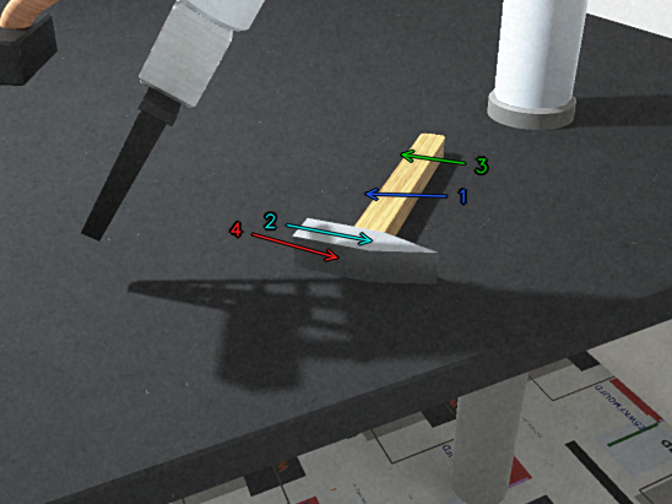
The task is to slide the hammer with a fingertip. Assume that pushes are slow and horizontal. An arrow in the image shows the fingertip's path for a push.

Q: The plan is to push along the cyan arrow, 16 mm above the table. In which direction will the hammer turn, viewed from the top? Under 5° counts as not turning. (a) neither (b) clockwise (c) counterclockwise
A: a
